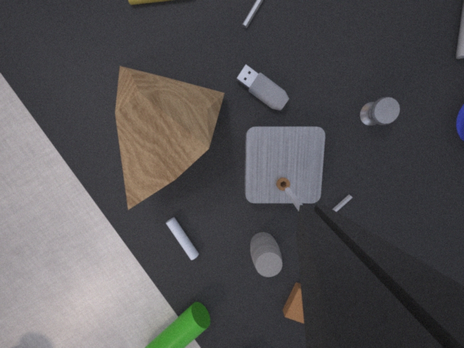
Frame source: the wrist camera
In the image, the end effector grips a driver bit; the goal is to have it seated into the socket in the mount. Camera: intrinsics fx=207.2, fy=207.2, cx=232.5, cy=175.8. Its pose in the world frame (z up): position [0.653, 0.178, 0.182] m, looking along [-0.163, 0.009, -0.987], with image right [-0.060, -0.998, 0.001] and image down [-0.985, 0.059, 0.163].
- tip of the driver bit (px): (287, 189)
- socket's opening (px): (283, 184)
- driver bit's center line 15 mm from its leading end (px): (293, 198)
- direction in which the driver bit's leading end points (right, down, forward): [-0.01, -0.30, 0.95]
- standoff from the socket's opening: 12.3 mm
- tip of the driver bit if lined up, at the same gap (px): (287, 188)
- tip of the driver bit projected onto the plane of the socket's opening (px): (283, 186)
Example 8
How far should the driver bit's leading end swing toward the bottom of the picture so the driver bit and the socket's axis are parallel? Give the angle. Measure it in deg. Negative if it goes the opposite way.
8
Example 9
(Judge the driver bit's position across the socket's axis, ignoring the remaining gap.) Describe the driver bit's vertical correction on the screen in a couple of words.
Move it up
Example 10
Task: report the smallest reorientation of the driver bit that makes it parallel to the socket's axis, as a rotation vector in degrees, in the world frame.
[0, 8, 0]
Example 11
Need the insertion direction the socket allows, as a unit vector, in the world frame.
[0.00, 0.00, -1.00]
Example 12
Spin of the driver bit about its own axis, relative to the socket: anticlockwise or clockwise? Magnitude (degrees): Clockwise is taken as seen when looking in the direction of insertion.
Can't tell exactly from this view: probably between 32 degrees clockwise and 12 degrees anticlockwise. A closer look or another angle would help.
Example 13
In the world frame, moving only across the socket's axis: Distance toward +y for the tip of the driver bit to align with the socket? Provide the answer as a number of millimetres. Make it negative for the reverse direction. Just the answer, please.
-0.3
